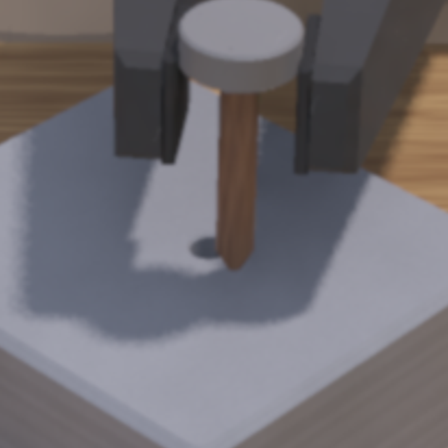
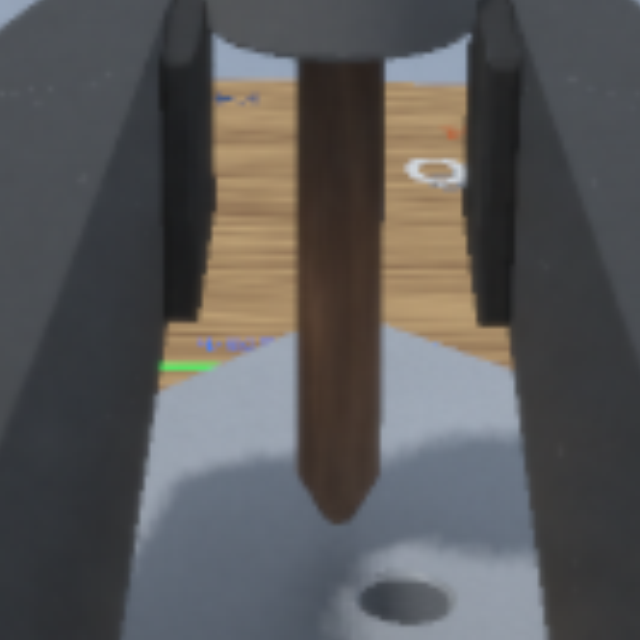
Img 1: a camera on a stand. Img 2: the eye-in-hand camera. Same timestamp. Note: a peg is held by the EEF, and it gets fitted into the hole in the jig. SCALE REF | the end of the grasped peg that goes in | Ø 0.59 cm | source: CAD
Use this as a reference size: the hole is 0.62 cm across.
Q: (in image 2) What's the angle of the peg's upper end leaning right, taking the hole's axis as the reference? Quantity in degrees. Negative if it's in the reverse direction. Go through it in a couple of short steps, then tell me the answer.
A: Bottom at [338, 516]
30 mm back along its center line: [340, 113]
If it were straight, that would be at [359, 111]
The difference has a component of 18.3 px left
At about 15.02 px/mm, that's 18.3 / 15.02 = 1.2 mm
Its upper end leans asin(1.2 / 30) = 2° that way, so its bottom points right
=> -2
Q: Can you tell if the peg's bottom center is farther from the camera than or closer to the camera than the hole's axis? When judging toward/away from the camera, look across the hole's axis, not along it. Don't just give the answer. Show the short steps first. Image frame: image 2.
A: Image 2: bottom at [338, 516], hole at [405, 596]
Image 1: bottom at [234, 266], hole at [209, 246]
Let g be the gap along the axis, d the offset away from image 2's camera, and s the offset to the right in image 2
s ≈ -4.9 mm
In image 2 it looks 5.2 mm out along the axis: 0.86 g + 0.51 d + 0.01 s = 5.2
In image 1 it looks -3.2 mm out along the axis: 0.82 g - 0.57 d + 0.1 s = -3.2
Solving: g = 1.8 mm, d = 7.3 mm
=> farther
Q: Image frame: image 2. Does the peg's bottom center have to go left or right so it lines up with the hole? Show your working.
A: Bottom at [338, 516], hole at [405, 596]
Gap along the axis ≈ 1.7 mm
Pushed straight in, it lands at [337, 538]
Its miss has a component of 71.2 px left
Scale that way ≈ 14.45 px/mm
Offset = 71.2 / 14.45 = 4.9 mm
=> right
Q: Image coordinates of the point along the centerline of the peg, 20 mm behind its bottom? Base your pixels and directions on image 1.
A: [237, 156]
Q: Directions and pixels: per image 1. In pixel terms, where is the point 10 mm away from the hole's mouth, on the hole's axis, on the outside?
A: [208, 192]
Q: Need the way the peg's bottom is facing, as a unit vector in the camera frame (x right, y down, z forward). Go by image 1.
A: [-0.08, 0.85, 0.52]
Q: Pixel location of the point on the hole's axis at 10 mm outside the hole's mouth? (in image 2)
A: [413, 462]
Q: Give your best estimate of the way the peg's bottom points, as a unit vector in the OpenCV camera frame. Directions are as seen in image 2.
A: [-0.01, 0.96, 0.29]
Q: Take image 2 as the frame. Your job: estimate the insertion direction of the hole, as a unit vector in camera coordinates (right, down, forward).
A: [-0.05, 0.96, 0.28]
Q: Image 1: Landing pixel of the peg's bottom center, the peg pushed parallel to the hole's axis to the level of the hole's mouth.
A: [234, 276]
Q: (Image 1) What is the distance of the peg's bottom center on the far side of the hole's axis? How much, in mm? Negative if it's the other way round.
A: -8.1
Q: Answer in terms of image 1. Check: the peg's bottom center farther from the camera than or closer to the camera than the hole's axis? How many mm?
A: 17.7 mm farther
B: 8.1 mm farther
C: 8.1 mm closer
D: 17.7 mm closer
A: C
